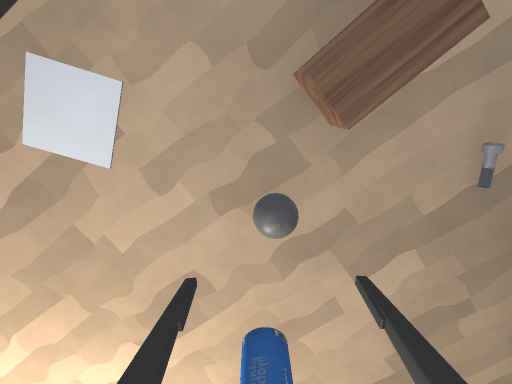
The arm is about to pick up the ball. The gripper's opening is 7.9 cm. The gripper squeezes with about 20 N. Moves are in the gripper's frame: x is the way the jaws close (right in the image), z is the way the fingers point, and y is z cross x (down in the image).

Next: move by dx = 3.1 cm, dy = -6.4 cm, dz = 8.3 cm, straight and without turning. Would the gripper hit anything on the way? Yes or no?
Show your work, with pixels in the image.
Path of the gripper's tip: [276, 280] to [311, 133]
Height above the table: 13.3 cm to 5.1 cm
Nothing is in the way.
Answer: No
